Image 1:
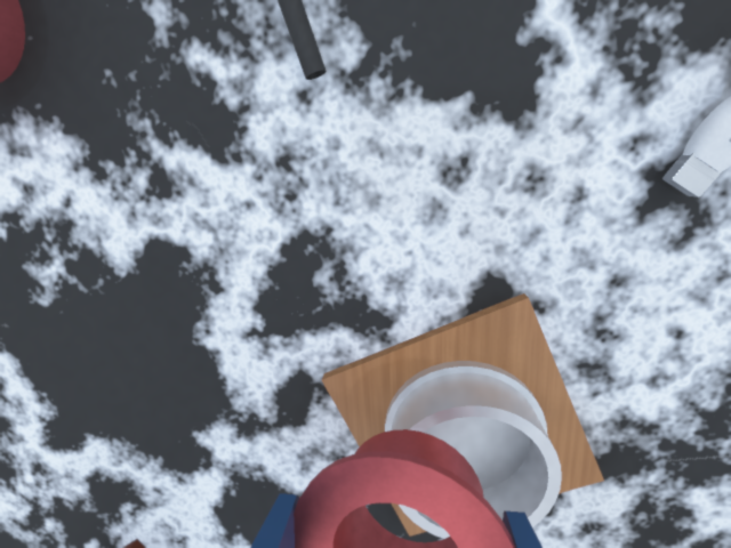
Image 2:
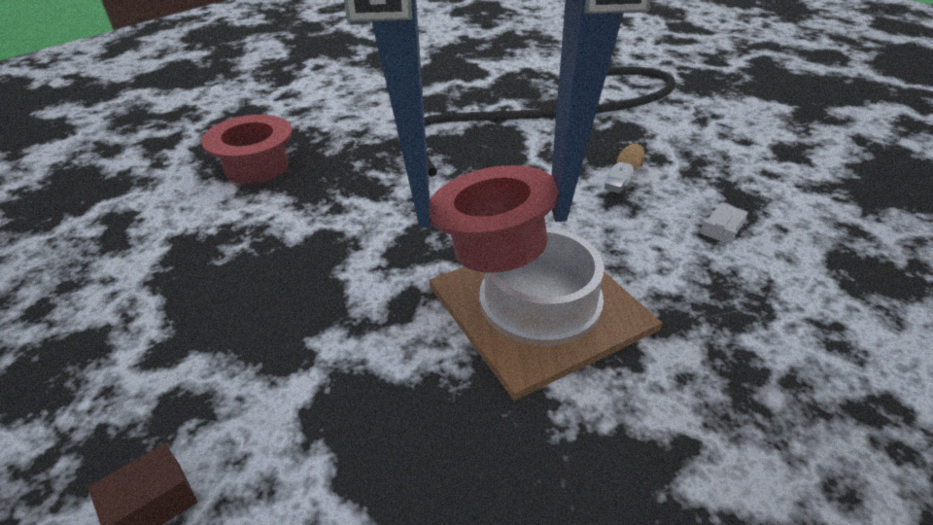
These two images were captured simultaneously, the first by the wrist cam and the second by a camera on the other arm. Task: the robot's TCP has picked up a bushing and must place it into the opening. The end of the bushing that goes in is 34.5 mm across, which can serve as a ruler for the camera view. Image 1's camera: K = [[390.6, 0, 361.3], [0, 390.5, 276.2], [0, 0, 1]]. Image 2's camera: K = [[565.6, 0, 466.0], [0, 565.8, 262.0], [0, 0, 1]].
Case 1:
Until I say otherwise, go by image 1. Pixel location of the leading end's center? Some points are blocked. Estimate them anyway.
x=412, y=493

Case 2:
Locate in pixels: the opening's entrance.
x=473, y=478

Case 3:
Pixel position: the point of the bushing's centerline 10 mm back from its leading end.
x=405, y=524

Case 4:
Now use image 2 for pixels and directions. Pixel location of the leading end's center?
x=501, y=244

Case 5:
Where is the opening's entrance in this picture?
x=543, y=262

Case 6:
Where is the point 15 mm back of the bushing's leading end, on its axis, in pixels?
x=494, y=209

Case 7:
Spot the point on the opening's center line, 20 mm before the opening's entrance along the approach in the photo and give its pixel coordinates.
x=547, y=219

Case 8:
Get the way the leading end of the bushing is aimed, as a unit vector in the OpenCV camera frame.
[0.19, 0.81, 0.56]

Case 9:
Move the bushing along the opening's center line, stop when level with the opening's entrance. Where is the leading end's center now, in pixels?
x=500, y=261

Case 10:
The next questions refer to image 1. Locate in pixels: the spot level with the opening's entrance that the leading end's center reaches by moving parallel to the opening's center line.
x=411, y=469

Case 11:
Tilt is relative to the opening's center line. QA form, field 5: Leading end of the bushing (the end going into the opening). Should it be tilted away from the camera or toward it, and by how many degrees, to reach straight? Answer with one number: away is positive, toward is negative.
-7.7°

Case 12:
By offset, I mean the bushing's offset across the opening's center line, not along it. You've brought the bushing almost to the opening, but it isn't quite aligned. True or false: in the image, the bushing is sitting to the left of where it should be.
True

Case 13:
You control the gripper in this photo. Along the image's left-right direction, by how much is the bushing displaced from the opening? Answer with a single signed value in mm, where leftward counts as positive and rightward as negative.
+16 mm

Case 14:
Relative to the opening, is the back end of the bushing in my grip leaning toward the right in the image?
No

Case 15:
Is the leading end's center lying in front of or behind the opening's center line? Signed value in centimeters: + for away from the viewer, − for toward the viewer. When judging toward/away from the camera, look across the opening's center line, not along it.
-0.4

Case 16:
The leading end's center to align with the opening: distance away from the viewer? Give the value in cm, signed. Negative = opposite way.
+0.4

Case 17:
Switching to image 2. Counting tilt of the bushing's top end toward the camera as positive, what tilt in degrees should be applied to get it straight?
4.6°

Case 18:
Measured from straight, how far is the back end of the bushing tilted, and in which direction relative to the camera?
4.6°, away from the camera
